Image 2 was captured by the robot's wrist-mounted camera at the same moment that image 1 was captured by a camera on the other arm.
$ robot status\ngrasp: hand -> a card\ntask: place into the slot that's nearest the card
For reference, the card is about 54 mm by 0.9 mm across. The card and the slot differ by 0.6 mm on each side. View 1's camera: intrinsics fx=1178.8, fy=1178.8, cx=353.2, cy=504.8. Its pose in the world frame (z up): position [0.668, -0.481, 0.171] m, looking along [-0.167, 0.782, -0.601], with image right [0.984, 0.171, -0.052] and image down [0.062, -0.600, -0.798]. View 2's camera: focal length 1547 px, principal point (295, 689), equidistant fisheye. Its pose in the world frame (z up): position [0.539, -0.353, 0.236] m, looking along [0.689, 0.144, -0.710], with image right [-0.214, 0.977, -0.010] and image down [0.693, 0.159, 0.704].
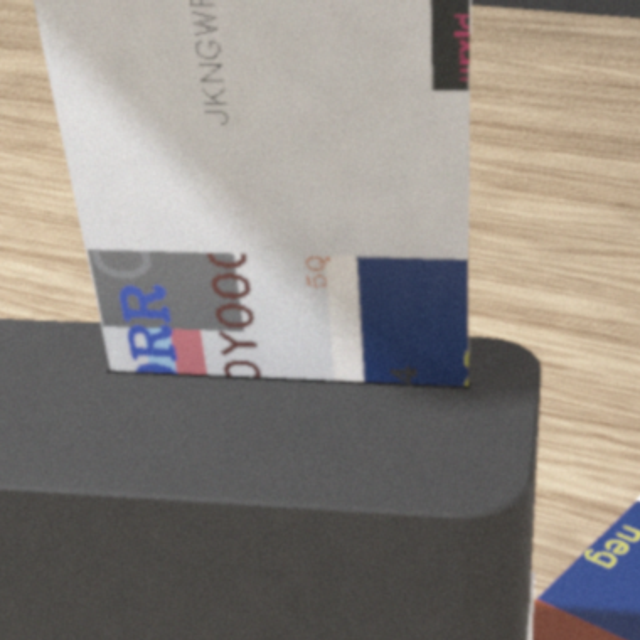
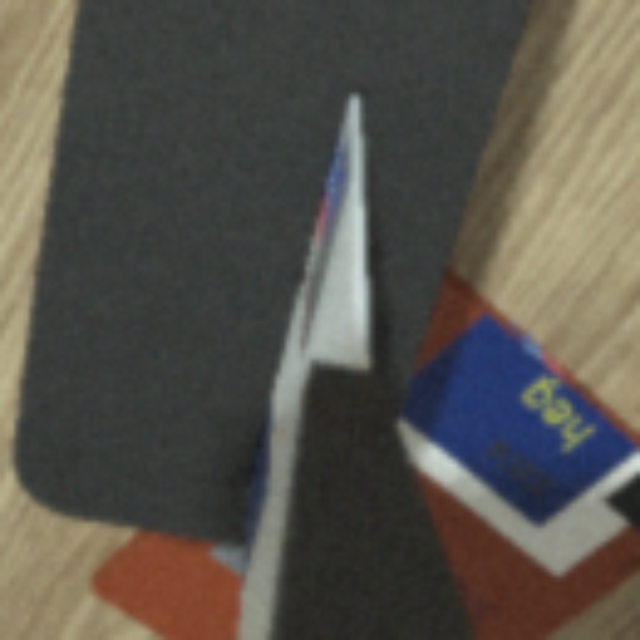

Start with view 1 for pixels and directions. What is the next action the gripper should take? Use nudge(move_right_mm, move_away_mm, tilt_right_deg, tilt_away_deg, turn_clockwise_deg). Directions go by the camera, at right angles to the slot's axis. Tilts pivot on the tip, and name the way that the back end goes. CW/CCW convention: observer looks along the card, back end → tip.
nudge(-0.1, 0.2, 0, 1, 0)
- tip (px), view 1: (285, 377)
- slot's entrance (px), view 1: (284, 377)
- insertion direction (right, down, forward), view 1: [0.05, 0.80, 0.60]
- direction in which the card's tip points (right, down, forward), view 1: [0.05, 0.79, 0.61]
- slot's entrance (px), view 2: (301, 304)
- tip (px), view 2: (299, 306)
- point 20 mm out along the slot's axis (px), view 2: (300, 401)
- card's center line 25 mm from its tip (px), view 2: (295, 430)
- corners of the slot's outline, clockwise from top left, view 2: (347, 90), (366, 94), (262, 488), (246, 485)
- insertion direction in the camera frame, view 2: [0.01, -0.70, 0.71]
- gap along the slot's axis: 0 mm
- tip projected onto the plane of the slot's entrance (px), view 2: (299, 305)
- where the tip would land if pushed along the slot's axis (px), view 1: (285, 378)
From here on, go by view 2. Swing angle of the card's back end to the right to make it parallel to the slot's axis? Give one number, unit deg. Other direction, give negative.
1
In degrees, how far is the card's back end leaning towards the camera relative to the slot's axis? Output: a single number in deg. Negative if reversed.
0
